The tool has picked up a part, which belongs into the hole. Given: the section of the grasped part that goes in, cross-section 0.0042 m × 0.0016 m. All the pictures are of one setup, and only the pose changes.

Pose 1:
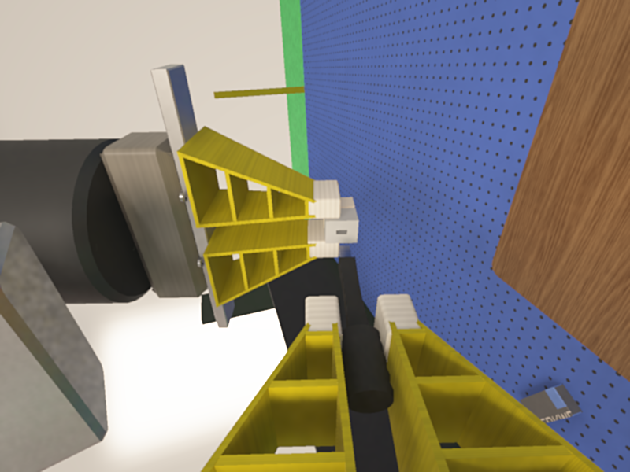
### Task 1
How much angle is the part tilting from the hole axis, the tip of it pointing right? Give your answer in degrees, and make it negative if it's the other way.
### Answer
0

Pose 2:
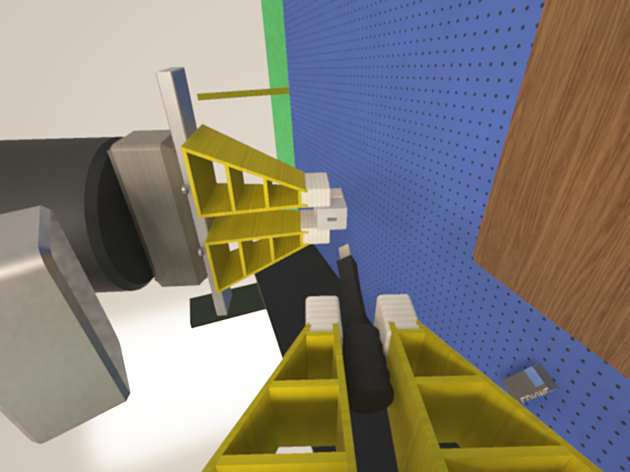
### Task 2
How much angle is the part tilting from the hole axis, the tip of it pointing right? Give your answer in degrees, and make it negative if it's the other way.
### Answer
3

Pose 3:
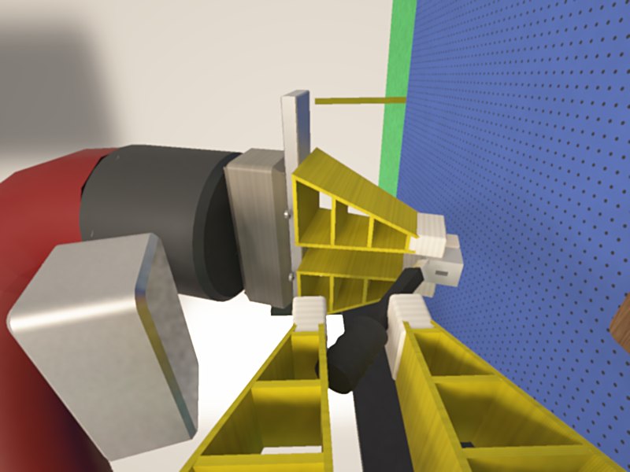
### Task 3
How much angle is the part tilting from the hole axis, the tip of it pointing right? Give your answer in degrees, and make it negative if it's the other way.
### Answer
21

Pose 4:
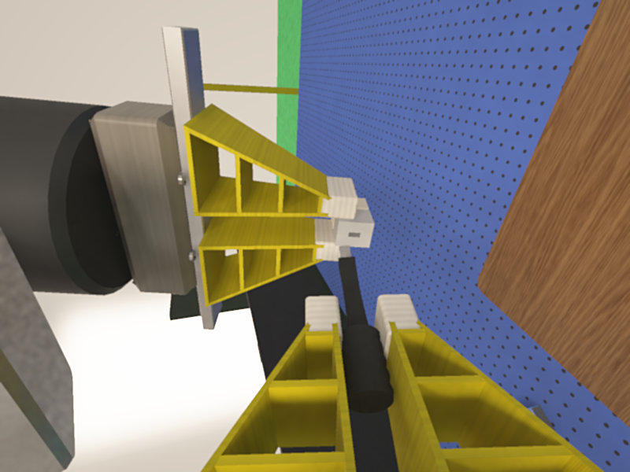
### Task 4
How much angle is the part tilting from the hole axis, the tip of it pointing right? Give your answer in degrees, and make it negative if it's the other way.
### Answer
1
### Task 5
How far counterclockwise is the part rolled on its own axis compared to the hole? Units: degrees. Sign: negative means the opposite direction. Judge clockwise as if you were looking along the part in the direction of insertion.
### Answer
10
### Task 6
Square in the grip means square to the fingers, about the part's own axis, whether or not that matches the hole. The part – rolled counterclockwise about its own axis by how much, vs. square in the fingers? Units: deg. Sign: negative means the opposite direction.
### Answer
4

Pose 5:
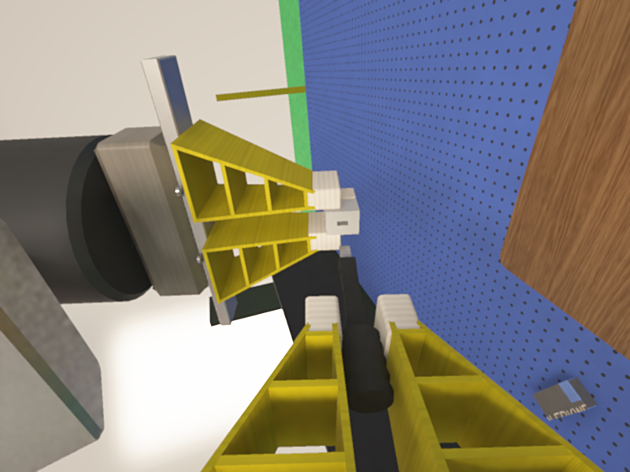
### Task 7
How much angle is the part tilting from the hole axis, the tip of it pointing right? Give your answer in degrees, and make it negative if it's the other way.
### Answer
0

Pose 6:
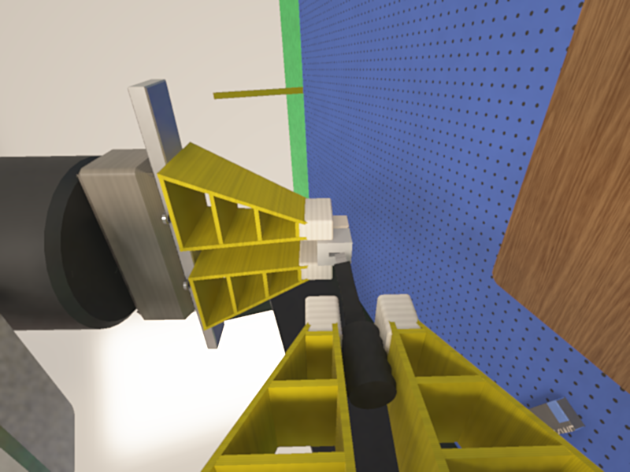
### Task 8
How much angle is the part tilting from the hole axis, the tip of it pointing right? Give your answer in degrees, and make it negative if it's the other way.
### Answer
-3

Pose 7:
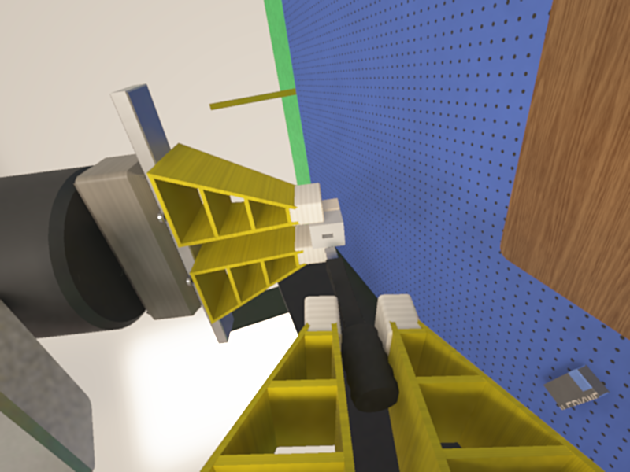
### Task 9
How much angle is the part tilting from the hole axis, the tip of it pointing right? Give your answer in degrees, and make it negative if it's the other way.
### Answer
-5

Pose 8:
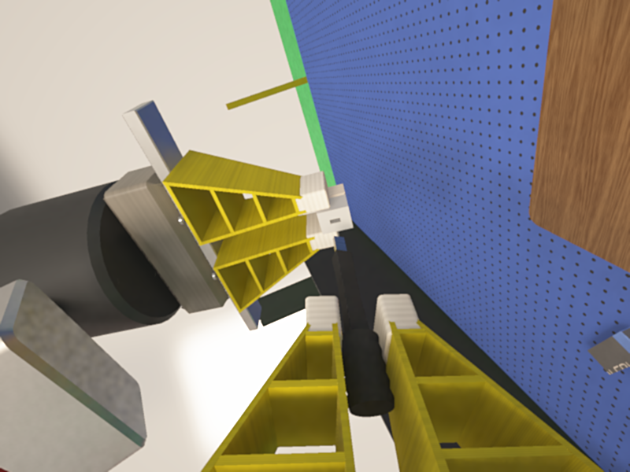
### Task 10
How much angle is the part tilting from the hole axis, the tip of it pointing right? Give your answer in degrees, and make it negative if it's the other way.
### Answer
-1
